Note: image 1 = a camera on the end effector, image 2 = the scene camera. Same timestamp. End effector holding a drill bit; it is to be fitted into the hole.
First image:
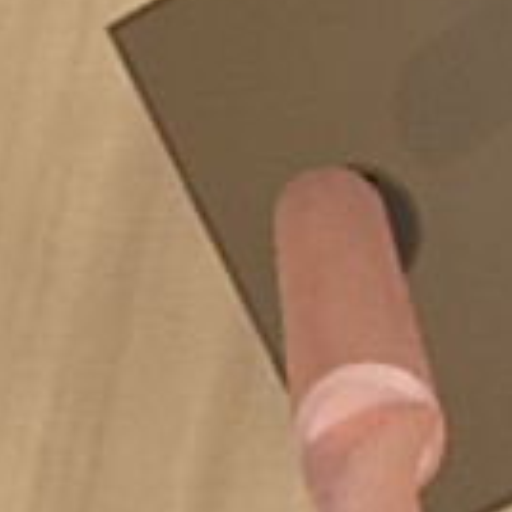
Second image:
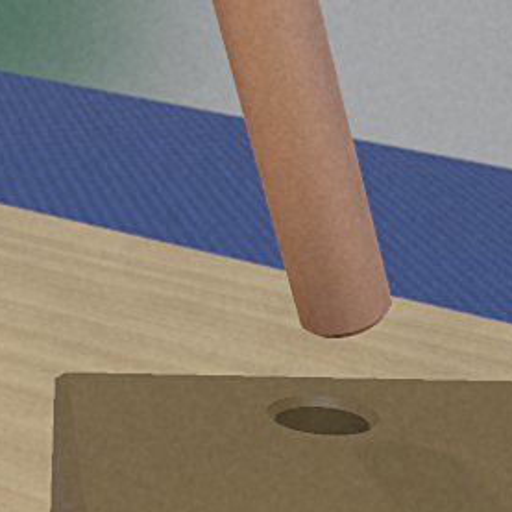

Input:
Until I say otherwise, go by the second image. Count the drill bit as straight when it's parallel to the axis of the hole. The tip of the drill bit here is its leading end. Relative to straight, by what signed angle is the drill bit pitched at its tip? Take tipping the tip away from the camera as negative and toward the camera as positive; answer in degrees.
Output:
-12°
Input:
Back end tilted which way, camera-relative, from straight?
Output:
Toward the camera.
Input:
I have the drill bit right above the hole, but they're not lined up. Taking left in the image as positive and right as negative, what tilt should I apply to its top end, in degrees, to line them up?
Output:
-17°
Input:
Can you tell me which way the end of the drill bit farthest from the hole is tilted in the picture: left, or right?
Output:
Left
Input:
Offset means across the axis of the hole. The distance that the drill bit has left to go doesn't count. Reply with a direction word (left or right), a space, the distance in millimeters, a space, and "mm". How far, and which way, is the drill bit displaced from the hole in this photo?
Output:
right 1.9 mm
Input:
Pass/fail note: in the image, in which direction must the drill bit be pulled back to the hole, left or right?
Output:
Left
